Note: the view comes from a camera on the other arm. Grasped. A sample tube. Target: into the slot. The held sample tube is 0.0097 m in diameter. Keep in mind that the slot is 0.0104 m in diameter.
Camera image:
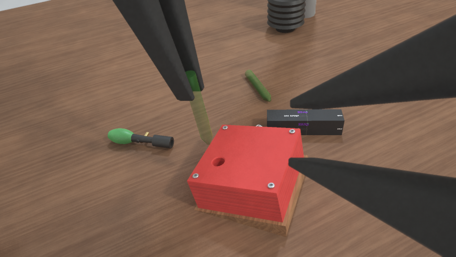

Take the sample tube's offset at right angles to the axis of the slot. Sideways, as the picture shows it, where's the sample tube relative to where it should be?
Too far left

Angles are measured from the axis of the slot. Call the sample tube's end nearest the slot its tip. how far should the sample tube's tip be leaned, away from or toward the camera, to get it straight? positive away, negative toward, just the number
-6°

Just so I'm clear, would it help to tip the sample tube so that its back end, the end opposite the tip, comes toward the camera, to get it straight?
No

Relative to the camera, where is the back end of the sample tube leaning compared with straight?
Toward the camera

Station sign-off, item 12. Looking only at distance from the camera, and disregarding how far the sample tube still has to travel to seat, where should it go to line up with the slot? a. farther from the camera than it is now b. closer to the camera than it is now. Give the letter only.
b

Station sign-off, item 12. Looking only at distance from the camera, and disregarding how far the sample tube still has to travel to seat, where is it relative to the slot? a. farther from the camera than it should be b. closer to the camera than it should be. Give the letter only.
a

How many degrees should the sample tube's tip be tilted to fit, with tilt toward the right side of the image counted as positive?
2°
